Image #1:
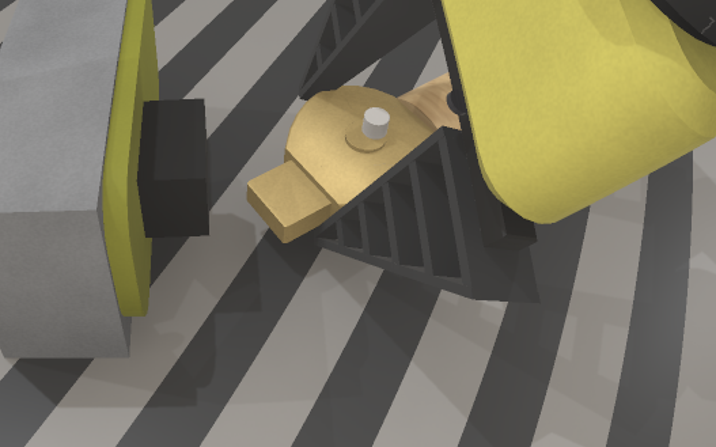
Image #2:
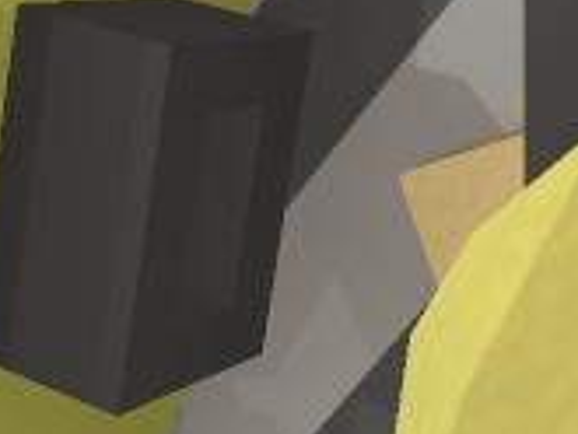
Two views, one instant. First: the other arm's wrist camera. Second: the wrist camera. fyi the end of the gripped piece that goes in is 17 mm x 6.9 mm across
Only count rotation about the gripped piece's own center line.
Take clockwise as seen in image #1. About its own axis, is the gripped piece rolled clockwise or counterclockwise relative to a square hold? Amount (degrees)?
19° counterclockwise
